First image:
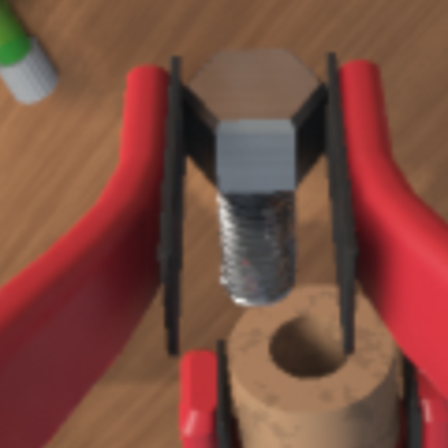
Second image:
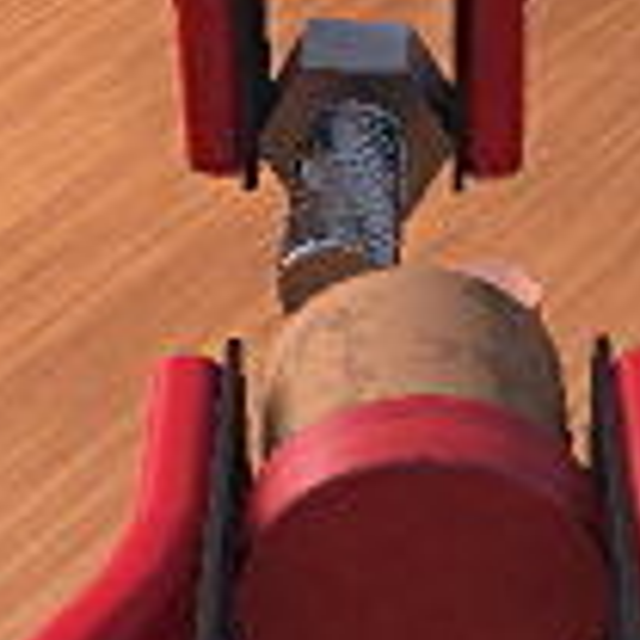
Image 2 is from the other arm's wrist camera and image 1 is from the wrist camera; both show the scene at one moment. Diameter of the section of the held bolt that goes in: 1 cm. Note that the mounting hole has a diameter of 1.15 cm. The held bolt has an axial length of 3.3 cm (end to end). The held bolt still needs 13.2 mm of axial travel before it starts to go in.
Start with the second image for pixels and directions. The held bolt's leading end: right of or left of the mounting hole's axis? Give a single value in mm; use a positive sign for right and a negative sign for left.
-6

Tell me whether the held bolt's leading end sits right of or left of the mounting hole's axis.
Left

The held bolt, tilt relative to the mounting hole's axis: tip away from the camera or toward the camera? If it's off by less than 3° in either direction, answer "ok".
ok

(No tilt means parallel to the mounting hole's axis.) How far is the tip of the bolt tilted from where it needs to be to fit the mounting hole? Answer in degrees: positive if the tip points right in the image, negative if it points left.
-4°
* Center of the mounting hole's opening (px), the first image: (310, 346)
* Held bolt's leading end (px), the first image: (258, 281)
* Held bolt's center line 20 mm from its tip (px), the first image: (256, 165)
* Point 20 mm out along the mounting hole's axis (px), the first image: (299, 240)
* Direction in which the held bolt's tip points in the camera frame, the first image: [0.03, 0.81, 0.58]
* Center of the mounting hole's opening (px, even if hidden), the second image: (412, 390)
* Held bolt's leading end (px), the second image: (335, 293)
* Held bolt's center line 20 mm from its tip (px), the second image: (352, 162)
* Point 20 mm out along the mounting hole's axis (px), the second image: (405, 243)
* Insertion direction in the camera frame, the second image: [0.01, 0.60, -0.80]
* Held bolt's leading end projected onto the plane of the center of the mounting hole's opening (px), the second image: (335, 393)
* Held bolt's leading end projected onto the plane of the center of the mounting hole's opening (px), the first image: (268, 348)

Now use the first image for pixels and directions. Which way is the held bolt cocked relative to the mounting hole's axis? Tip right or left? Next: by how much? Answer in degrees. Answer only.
4° left

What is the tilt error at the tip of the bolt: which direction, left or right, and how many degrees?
Left, 4°
